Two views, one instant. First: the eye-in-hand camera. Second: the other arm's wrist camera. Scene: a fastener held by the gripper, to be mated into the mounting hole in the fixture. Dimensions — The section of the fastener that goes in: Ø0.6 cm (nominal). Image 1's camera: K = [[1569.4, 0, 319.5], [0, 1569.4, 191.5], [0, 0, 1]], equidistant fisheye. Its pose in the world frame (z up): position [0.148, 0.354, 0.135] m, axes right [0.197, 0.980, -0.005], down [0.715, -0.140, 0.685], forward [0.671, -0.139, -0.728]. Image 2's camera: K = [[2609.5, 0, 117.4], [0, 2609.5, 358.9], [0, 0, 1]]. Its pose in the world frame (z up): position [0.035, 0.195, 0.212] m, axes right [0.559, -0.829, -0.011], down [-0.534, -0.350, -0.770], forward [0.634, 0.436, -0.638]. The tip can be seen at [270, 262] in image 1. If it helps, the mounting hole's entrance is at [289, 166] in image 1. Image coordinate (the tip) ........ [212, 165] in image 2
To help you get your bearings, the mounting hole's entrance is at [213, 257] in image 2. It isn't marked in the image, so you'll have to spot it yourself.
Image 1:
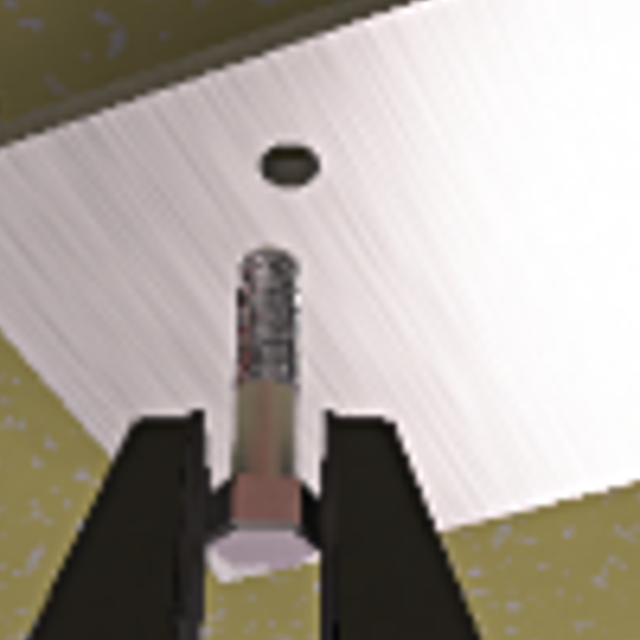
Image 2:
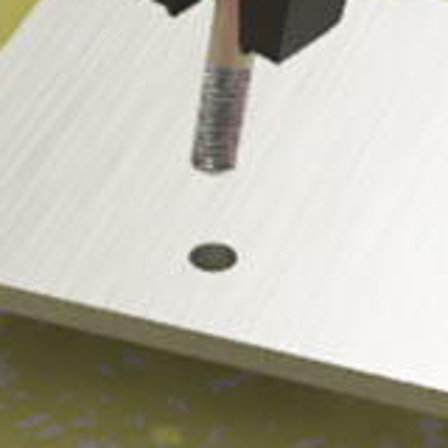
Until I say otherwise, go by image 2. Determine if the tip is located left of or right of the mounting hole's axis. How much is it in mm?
0 mm
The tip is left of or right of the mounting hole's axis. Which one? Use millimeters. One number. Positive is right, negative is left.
0
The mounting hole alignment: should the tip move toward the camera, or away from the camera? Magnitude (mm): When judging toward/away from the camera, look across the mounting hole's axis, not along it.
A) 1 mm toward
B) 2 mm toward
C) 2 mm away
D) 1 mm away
C
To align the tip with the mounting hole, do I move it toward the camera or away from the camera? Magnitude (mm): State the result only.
2 mm away
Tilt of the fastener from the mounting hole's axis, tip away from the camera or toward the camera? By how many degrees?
8.1° toward
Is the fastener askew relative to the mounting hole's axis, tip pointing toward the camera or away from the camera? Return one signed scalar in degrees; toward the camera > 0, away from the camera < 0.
8.1
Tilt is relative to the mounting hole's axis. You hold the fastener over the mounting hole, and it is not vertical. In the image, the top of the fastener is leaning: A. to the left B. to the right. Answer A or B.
B
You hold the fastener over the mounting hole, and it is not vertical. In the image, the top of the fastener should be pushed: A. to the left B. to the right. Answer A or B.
A
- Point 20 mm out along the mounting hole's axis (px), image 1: [285, 312]
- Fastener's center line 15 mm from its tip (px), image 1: [266, 405]
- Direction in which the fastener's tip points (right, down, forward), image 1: [0.01, -0.81, 0.58]
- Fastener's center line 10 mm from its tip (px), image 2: [225, 89]
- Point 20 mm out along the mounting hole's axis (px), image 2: [215, 122]
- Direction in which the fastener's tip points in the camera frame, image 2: [-0.13, 0.84, 0.52]
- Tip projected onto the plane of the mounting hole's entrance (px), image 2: [211, 269]
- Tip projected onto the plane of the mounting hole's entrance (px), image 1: [274, 152]
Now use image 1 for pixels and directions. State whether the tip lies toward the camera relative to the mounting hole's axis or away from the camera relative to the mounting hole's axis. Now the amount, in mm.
2 mm toward
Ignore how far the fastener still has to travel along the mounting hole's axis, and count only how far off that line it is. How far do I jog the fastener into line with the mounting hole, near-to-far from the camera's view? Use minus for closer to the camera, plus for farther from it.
+2 mm
